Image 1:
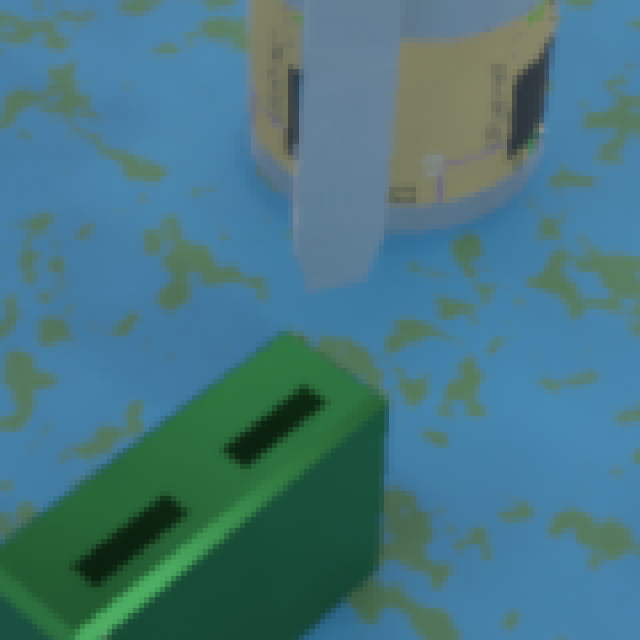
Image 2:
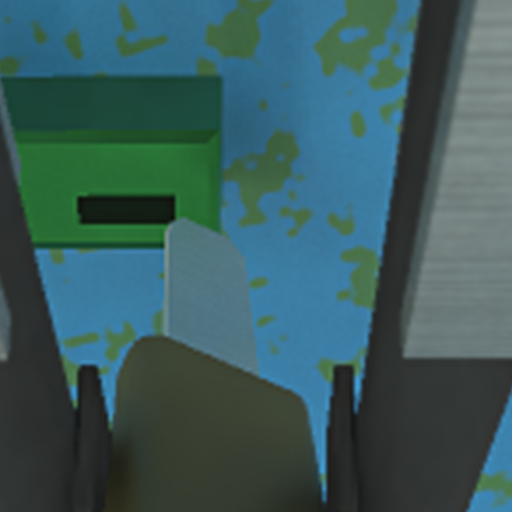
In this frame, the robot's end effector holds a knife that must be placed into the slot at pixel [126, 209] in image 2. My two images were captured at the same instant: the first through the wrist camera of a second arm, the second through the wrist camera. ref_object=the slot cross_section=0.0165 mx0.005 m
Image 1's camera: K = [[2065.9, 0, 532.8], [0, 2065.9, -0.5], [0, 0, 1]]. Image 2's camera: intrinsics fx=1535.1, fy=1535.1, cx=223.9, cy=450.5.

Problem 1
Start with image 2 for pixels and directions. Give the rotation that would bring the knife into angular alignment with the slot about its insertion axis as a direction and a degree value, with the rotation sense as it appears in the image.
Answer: anticlockwise 26 deg
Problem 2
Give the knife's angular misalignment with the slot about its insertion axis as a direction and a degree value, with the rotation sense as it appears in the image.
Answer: clockwise 26 deg
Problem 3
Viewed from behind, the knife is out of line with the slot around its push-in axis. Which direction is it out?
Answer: Clockwise
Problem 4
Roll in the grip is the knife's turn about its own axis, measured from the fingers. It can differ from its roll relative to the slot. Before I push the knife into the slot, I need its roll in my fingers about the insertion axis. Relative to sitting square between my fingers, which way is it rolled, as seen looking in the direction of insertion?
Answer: Clockwise
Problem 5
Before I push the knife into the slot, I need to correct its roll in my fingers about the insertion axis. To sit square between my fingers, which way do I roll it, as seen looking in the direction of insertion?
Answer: Counterclockwise
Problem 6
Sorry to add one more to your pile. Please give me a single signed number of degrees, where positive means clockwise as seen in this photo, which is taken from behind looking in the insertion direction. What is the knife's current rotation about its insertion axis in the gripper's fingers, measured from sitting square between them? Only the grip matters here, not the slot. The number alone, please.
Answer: 26
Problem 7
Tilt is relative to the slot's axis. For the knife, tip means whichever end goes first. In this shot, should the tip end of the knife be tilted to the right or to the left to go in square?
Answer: It should be tilted to the right.
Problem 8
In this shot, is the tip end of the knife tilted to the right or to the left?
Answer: It's tilted to the left.
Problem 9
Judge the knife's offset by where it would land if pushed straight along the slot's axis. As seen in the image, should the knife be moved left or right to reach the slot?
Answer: Left
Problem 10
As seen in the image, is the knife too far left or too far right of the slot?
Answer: Too far right
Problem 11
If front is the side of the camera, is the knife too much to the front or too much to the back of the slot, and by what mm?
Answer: Too much to the front, 4.3 mm.
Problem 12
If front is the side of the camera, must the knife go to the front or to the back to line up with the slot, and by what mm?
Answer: To the back, 4.3 mm.
